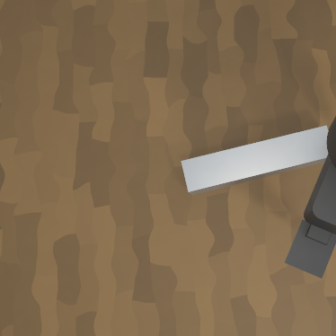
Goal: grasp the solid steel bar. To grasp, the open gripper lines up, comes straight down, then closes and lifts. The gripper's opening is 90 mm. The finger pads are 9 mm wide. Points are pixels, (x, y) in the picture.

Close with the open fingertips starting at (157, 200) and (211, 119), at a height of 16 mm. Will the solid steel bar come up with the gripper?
No
